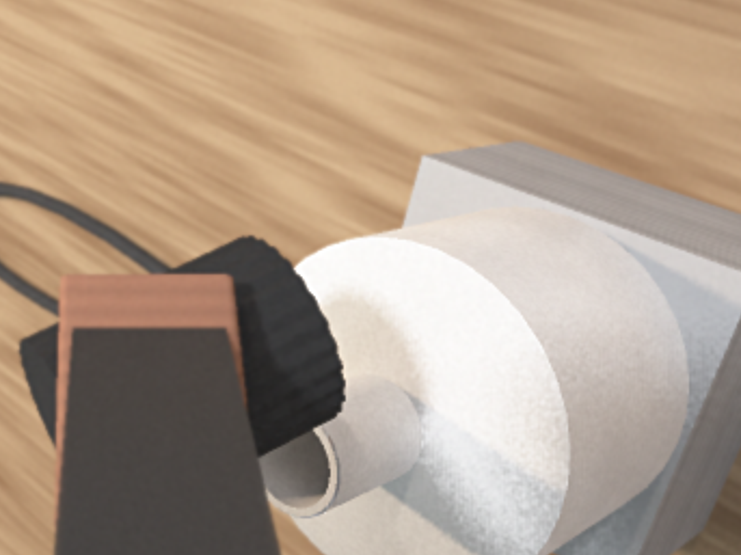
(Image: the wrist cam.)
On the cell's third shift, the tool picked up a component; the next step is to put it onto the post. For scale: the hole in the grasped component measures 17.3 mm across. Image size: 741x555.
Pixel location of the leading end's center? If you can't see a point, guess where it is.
[285, 327]
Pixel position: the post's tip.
[290, 461]
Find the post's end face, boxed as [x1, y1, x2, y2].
[245, 404, 338, 518]
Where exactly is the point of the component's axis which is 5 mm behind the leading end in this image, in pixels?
[248, 346]
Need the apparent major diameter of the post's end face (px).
120
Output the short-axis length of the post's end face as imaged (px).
87
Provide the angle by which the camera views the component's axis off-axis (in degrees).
68
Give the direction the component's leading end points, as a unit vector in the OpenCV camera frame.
[0.88, -0.41, 0.23]
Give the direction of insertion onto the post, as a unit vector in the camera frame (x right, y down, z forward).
[0.74, -0.17, 0.65]
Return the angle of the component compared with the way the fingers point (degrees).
62
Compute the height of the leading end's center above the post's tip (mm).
15.1
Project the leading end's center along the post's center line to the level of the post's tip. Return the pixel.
[362, 305]
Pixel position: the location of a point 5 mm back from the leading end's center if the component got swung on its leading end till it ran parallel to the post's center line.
[256, 336]
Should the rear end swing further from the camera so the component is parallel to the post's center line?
no
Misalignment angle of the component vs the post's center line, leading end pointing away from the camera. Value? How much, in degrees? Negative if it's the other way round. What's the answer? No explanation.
-28
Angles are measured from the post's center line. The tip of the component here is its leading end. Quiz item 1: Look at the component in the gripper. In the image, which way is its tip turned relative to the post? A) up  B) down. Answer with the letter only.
A
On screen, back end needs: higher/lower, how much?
Higher, 7°
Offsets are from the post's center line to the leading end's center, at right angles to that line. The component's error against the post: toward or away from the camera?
Toward
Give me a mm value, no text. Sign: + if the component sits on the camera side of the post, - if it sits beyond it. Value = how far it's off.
20.3
